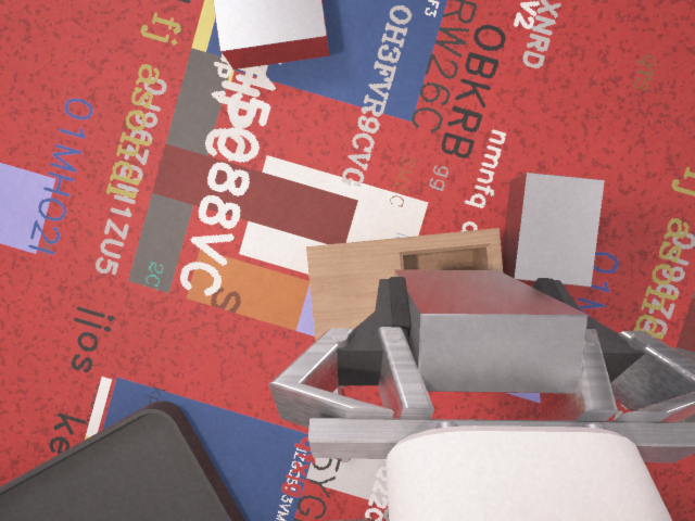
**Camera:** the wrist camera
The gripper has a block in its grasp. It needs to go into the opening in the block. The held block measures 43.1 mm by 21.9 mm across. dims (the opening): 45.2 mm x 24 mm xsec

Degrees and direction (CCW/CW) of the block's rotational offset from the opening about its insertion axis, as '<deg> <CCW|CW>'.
6 CW
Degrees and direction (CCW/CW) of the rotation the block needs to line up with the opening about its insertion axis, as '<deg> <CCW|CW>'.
6 CCW
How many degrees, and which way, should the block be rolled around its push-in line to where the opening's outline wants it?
6° counterclockwise.
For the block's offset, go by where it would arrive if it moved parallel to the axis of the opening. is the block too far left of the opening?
yes
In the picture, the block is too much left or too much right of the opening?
Too much left
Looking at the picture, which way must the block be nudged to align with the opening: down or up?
Up
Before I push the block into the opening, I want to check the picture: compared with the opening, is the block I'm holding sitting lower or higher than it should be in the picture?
lower
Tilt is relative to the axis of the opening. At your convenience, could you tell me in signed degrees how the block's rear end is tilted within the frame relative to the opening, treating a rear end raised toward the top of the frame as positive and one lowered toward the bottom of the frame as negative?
-8°
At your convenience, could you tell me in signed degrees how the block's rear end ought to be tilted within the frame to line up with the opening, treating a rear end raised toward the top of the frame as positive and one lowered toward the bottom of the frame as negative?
+8°
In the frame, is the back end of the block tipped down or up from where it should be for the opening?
down
